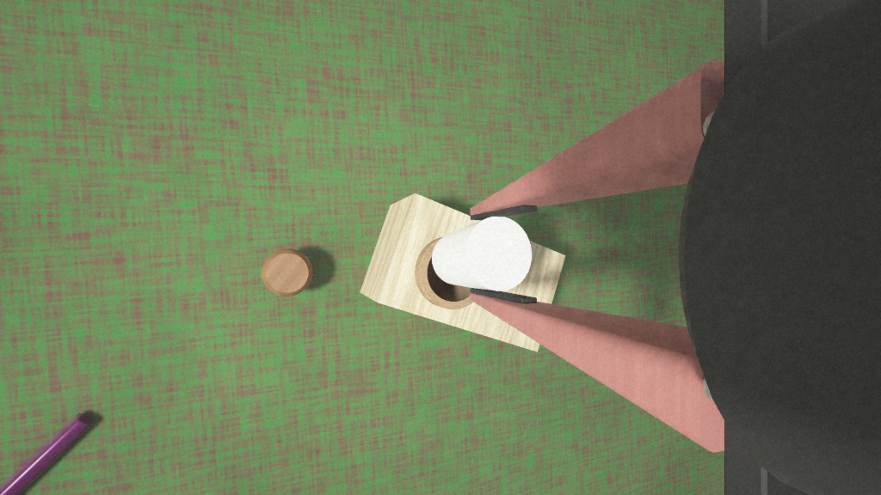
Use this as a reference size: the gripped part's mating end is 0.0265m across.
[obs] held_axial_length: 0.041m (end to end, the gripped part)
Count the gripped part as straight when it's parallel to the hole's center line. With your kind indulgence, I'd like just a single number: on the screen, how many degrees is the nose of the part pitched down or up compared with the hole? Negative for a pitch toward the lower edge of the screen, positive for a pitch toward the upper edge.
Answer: -4°

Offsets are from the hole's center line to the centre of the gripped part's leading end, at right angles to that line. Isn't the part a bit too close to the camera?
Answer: Yes

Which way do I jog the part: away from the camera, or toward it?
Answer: away

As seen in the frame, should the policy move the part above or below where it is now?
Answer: Below

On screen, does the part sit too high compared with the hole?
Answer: Yes
